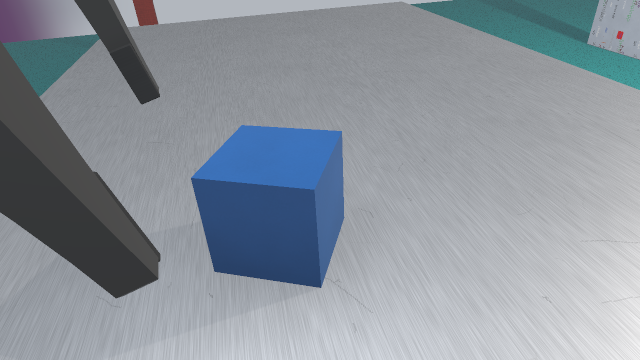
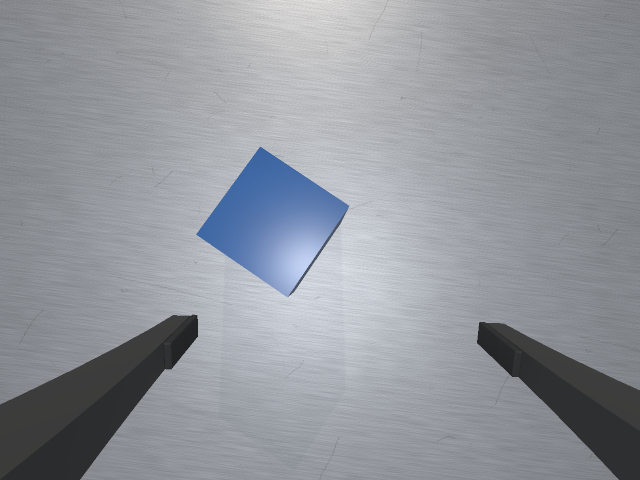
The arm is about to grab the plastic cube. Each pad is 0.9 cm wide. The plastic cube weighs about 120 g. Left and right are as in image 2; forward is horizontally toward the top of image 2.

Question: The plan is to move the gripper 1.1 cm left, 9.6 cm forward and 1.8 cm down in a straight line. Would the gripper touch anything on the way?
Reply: No.
